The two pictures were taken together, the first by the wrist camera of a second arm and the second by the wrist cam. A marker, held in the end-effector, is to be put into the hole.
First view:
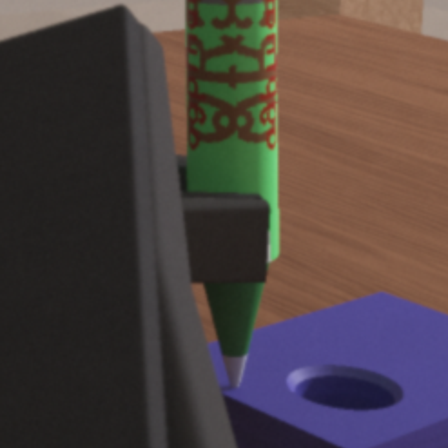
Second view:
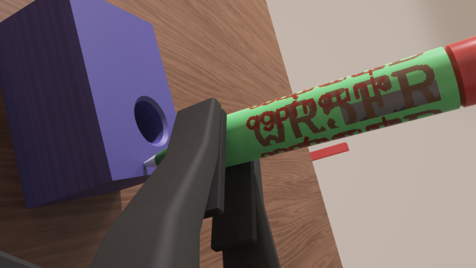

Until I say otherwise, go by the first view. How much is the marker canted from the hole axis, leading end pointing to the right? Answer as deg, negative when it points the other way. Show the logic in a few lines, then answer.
Leading end at (234, 385)
50 mm back along its center line: (230, 56)
If it were straight, that would be at (251, 57)
The difference has a component of 20.6 px to the left
At about 6.88 px/mm, that's 20.6 / 6.88 = 3.0 mm
Its tail end leans asin(3.0 / 50) = 3° that way, so its leading end points to the right
So: 3

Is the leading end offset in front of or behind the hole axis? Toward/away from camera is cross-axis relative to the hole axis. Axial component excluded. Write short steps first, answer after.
The first view: leading end at (234, 385), hole at (344, 386)
The second view: leading end at (145, 164), hole at (152, 120)
Let g be the gap along the axis, d the offset away from the first view's camera, and s the offset to the right in the first view
s ≈ -16.3 mm
In the first view it looks -1.7 mm out along the axis: 0.93 g + 0.36 d + 0.01 s = -1.7
In the second view it looks 11.1 mm across the axis (down is positive): -0.9 d - 0.43 s = 11.1
Solving: g = 0.1 mm, d = -4.5 mm
So: In front

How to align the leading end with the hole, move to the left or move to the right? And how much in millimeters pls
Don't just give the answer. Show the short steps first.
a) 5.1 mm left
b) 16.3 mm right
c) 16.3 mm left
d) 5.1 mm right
Leading end at (234, 385), hole at (344, 386)
Gap along the axis ≈ 0.2 mm
Pushed straight in, it lands at (234, 387)
Its miss has a component of 110.4 px to the left
Scale that way ≈ 6.79 px/mm
Offset = 110.4 / 6.79 = 16.3 mm
So: b
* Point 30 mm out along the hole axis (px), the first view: (356, 192)
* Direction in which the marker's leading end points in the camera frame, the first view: [0.02, 0.99, 0.10]
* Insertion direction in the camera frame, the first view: [-0.04, 0.99, 0.10]
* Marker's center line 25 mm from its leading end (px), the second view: (217, 143)
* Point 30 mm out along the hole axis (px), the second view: (233, 89)
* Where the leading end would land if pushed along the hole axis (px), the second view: (144, 164)
